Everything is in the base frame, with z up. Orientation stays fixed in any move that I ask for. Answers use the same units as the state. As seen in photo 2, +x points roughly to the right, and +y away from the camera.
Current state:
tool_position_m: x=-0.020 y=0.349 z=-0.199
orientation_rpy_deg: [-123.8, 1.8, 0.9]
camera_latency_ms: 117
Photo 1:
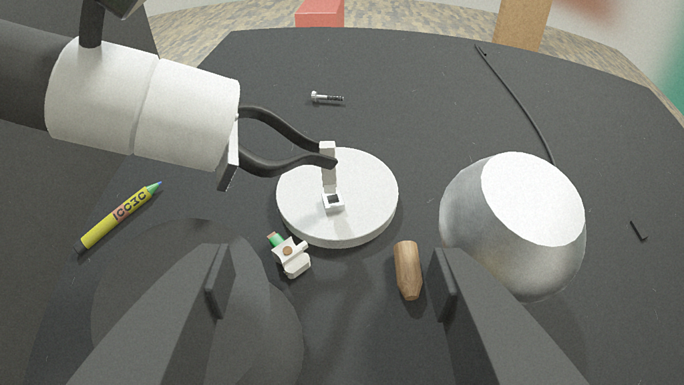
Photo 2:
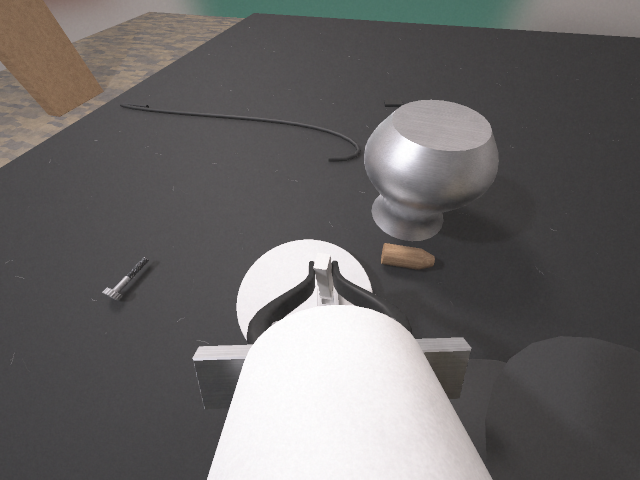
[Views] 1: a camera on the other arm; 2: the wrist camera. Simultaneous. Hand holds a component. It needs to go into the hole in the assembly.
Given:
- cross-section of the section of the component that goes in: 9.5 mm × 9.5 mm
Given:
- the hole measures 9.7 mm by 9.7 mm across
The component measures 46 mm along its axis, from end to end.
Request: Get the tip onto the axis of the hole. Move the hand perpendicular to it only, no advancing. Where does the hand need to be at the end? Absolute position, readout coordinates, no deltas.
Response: x=-0.020 y=0.351 z=-0.199
